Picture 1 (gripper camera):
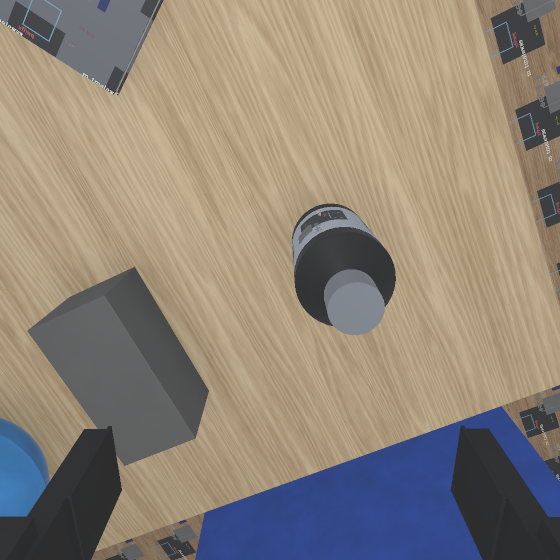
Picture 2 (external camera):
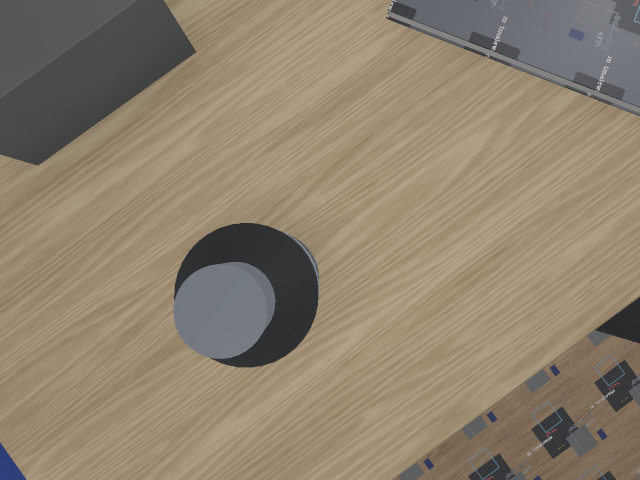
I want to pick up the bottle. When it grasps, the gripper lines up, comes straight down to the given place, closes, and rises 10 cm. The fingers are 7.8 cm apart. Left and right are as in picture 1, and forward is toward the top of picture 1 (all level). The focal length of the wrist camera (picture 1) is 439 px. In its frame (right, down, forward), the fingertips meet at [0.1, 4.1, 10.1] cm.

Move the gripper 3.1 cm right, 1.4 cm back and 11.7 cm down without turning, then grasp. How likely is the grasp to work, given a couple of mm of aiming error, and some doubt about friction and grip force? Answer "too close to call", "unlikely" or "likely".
too close to call

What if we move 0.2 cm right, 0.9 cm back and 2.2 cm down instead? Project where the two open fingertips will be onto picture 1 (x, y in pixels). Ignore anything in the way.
[156, 427] and [431, 427]

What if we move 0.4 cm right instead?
[133, 457] and [470, 457]

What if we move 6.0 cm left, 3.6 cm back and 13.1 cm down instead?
[101, 338] and [245, 337]
